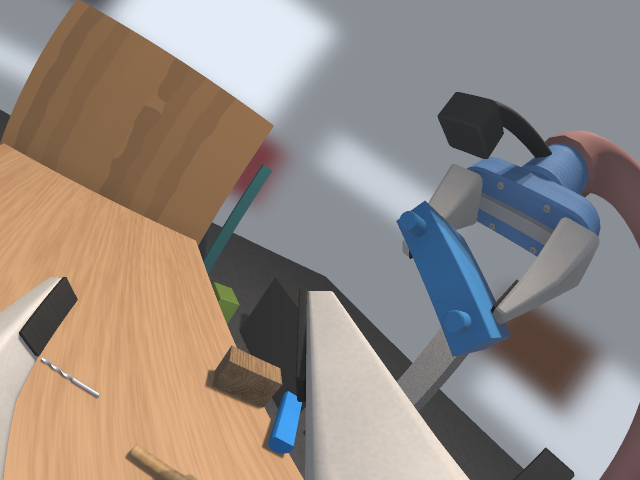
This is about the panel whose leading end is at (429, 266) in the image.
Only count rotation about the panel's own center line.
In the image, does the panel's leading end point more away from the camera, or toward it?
toward
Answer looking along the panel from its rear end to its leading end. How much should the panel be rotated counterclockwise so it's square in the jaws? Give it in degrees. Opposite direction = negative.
-27.7
